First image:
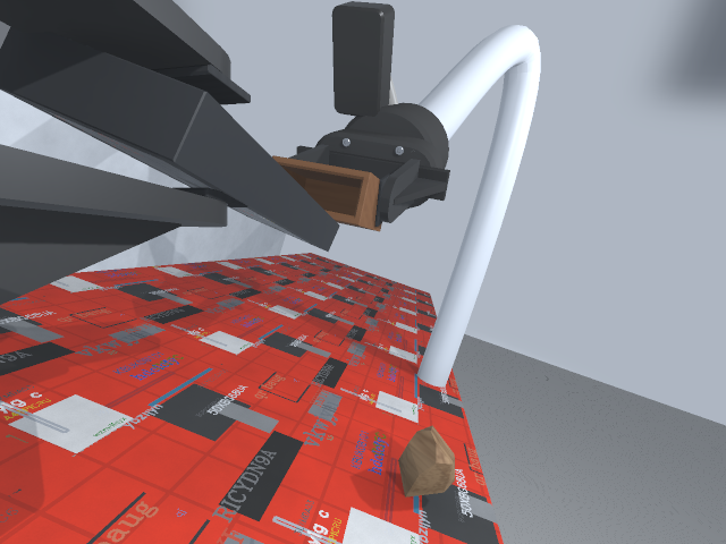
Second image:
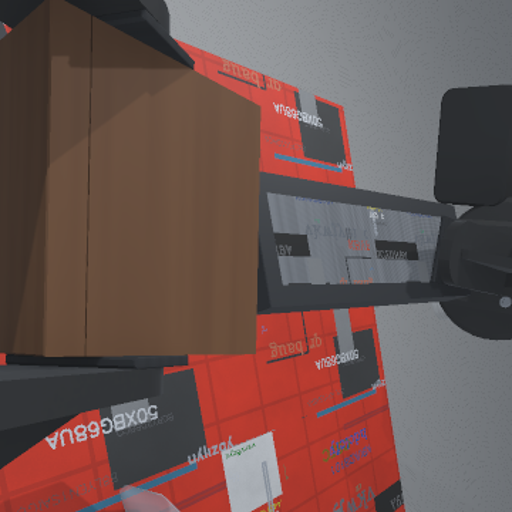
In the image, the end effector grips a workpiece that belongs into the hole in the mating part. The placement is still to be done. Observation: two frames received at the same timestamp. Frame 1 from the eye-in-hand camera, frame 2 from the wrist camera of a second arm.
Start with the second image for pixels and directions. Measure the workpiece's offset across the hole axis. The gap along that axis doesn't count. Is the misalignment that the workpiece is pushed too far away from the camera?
Yes

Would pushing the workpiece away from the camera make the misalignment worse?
Yes

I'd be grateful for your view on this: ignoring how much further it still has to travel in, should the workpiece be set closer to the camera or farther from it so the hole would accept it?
closer

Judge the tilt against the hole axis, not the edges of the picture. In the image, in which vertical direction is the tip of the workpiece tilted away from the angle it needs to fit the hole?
Down

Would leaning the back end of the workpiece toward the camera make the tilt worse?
Yes

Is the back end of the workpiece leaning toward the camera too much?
Yes
